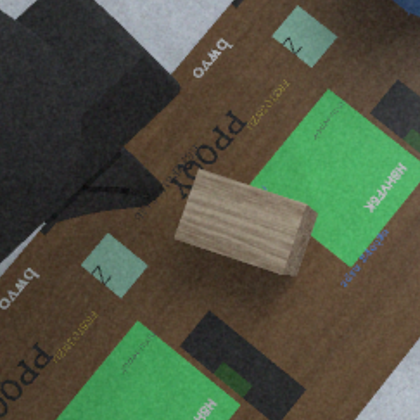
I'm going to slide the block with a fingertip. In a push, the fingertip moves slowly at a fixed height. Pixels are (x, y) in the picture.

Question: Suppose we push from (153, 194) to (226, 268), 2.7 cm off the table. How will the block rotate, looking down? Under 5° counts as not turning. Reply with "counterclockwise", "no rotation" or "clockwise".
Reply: counterclockwise
